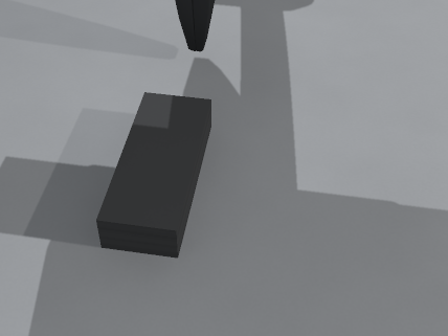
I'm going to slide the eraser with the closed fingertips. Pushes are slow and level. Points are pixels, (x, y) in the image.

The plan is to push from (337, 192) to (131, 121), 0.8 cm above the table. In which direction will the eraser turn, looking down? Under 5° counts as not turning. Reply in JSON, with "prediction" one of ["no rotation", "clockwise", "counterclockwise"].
{"prediction": "counterclockwise"}
